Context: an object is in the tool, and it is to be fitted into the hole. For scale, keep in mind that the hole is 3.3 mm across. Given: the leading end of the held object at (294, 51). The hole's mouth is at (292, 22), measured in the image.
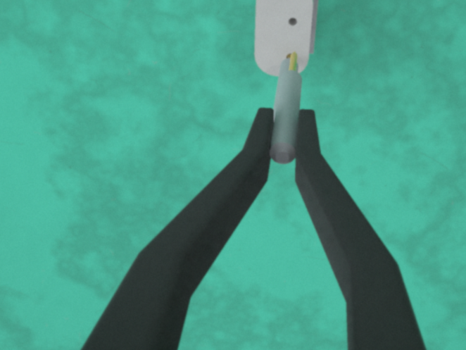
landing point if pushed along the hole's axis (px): (297, 29)
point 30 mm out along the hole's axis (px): (288, 54)
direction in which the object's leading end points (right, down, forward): [0.03, -0.51, 0.86]

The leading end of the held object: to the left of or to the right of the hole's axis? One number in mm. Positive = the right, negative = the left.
2

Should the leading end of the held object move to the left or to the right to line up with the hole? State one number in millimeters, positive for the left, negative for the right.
2
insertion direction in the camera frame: [0.03, -0.51, 0.86]
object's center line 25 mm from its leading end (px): (290, 83)
